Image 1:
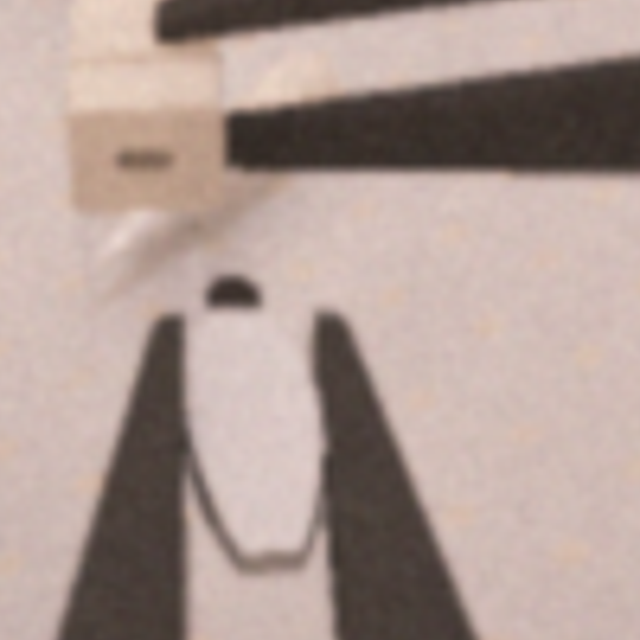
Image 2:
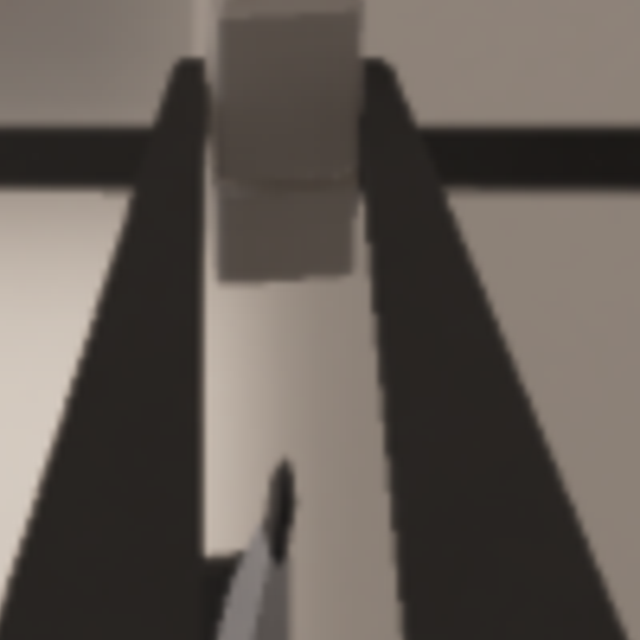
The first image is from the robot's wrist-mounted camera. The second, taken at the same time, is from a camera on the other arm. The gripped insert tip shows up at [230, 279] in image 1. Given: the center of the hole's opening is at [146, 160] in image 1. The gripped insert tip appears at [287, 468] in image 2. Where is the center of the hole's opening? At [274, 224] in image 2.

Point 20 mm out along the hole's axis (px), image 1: [143, 298]
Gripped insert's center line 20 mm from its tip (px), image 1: [249, 411]
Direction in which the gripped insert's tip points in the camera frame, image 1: [-0.07, -0.36, 0.93]
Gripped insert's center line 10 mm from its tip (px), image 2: [269, 570]
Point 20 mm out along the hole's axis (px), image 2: [271, 429]
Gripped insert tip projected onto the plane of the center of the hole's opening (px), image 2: [290, 283]
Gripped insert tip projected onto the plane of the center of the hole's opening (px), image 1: [226, 160]

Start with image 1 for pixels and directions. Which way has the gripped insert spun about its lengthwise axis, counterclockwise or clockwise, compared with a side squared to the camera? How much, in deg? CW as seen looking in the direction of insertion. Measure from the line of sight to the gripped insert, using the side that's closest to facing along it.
Can't tell exactly from this view: probably between 18° clockwise and 17° counterclockwise. A closer look or another angle would help.

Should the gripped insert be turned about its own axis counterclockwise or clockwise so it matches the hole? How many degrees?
Can't tell exactly from this view: probably between 14° clockwise and 15° counterclockwise. I'd look again from closer, or from another side.

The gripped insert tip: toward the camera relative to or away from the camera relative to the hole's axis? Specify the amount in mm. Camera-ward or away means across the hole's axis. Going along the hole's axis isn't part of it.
0.0 mm

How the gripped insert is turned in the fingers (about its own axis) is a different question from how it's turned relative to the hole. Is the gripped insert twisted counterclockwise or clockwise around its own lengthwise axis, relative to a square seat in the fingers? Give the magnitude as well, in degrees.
Hard to tell from this view: probably between 26° clockwise and 4° counterclockwise. I'd look again from closer, or from another side.

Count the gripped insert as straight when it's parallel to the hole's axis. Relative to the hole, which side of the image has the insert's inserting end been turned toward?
Left

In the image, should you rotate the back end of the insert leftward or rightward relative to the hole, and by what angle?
Leftward, 2°

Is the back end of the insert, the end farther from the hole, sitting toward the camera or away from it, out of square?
Toward the camera

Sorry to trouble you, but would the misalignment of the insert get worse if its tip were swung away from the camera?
Yes

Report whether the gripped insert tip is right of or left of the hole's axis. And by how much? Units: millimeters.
6.6 mm right

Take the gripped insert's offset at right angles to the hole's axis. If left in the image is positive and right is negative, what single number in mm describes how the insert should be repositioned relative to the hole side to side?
+6.6 mm

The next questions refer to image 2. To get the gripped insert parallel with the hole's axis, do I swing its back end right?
Yes
